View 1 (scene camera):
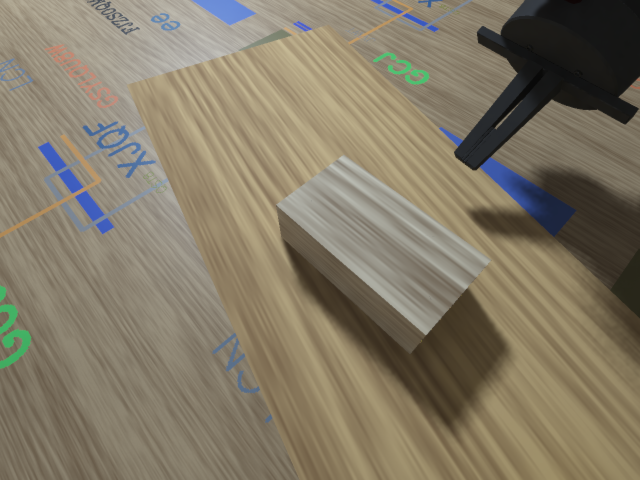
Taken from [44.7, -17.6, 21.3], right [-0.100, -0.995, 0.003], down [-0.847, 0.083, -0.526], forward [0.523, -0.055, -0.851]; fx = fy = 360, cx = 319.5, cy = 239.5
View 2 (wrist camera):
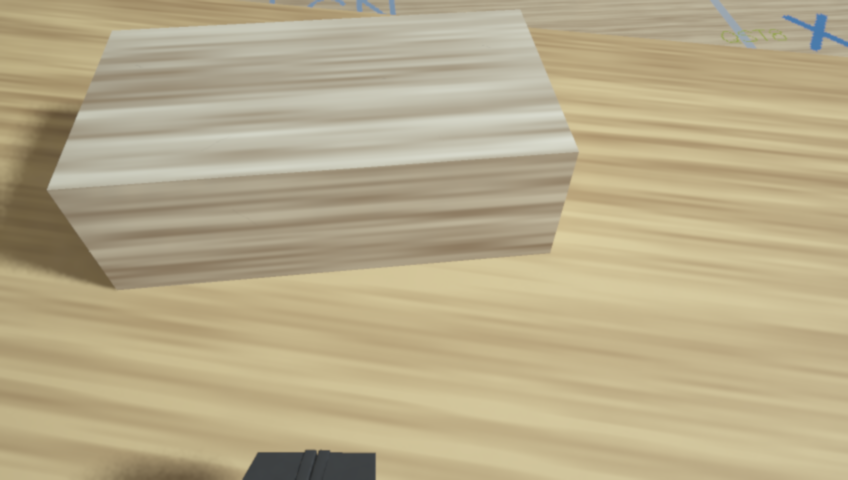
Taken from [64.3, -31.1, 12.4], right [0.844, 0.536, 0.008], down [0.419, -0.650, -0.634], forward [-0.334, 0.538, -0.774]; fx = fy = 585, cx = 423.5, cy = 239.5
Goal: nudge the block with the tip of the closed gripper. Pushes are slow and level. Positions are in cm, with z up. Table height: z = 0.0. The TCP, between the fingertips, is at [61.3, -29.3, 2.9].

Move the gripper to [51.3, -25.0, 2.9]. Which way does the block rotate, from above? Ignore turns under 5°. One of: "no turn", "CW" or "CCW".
CW

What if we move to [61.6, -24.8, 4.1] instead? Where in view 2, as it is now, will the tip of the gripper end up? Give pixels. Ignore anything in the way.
[482, 241]

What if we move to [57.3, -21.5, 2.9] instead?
[391, 118]

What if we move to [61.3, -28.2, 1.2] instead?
[366, 447]
